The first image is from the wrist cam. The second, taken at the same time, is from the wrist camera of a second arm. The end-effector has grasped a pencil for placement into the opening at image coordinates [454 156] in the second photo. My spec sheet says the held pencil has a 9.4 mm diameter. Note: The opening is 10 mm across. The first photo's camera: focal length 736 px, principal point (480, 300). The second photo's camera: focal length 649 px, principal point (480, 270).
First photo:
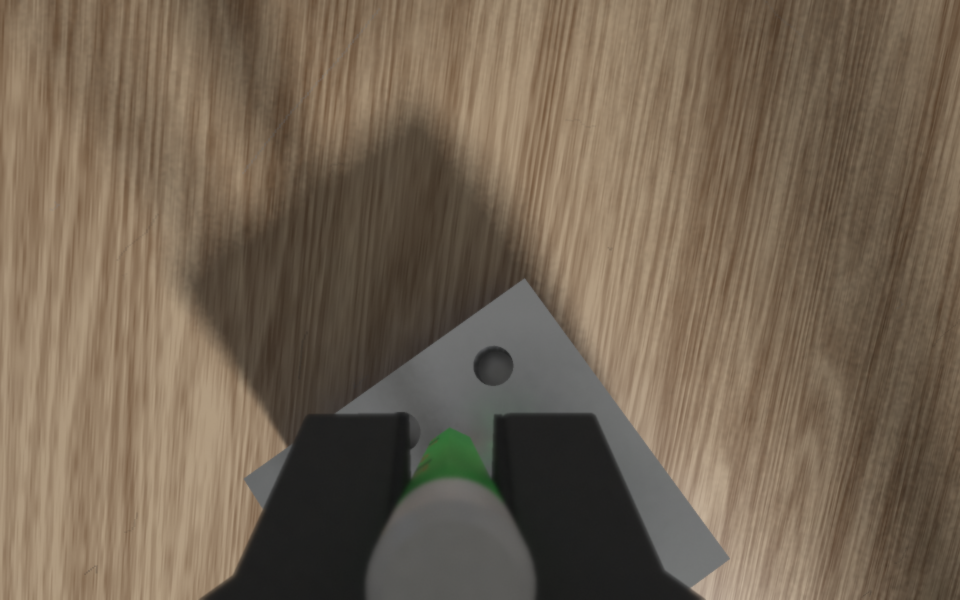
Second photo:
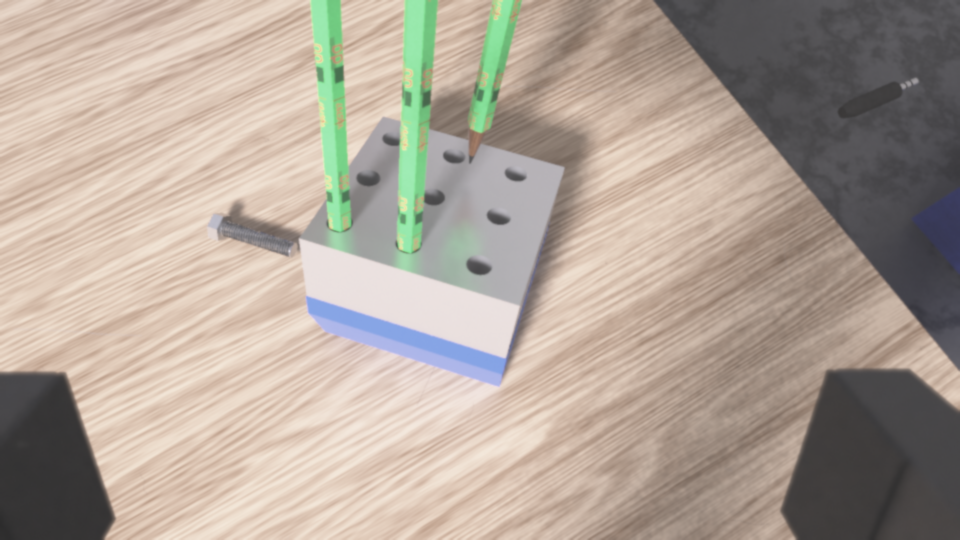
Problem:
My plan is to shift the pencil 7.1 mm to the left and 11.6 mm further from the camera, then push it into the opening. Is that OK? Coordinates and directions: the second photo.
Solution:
Not yet. Swing the pencil's back end 4° to the left and 4° further from the camera, pivoting on its leading end. Then make that move, and push it straight in.
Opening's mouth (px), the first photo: (400, 432)
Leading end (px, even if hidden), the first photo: (451, 444)
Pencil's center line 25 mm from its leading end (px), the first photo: (451, 451)
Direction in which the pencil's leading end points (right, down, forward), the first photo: [-0.04, 0.14, 0.99]
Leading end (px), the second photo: (469, 163)
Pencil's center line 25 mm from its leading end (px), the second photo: (480, 117)
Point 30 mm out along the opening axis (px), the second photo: (460, 98)
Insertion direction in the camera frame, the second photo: [-0.12, 0.65, 0.75]
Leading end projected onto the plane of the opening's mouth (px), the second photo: (468, 175)
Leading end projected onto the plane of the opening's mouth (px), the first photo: (454, 442)
